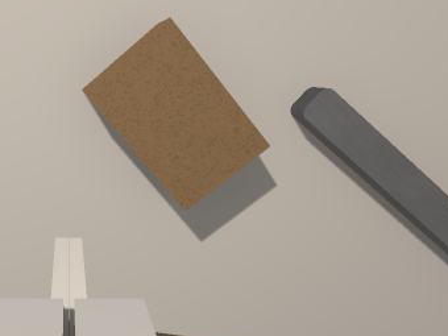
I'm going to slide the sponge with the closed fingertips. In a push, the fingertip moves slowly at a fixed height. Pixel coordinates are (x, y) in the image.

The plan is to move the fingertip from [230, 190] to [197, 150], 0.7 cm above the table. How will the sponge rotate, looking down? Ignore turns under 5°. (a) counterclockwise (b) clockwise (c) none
c
